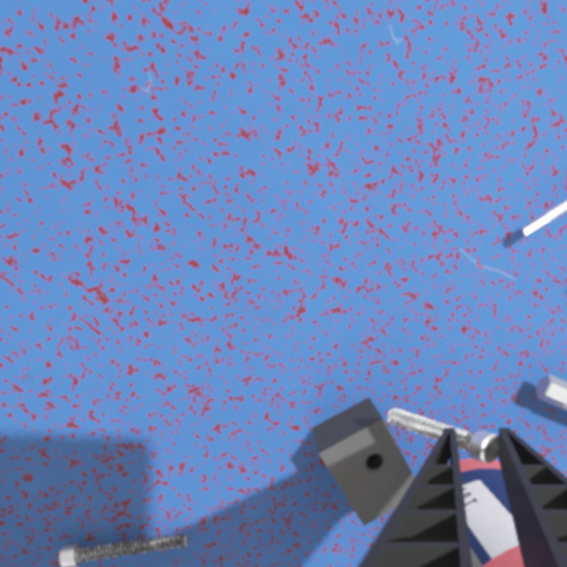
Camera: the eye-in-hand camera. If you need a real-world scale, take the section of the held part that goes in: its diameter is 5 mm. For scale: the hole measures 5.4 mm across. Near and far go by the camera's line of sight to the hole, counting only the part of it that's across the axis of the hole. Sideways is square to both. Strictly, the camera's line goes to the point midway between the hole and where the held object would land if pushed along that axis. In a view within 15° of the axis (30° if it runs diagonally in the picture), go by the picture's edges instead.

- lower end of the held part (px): [393, 416]
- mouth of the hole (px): [375, 463]
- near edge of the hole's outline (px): [371, 456]
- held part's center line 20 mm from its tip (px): [441, 432]
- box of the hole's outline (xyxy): [366, 455, 383, 470]
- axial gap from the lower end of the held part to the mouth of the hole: 11.8 mm
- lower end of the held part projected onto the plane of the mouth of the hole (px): [385, 404]
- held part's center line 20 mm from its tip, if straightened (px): [409, 439]
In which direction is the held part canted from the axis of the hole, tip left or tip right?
left
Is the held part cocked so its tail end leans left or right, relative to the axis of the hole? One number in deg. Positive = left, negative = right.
-25
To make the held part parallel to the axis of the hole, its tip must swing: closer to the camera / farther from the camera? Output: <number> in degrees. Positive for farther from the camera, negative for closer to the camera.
13
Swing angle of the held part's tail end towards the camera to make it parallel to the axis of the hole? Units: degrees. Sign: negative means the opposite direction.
13
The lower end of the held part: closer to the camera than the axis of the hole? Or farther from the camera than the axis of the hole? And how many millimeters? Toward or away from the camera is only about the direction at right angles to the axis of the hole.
15.9 mm closer
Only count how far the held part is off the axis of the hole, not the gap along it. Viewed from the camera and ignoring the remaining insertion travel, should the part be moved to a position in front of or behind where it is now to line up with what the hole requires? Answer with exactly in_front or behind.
behind
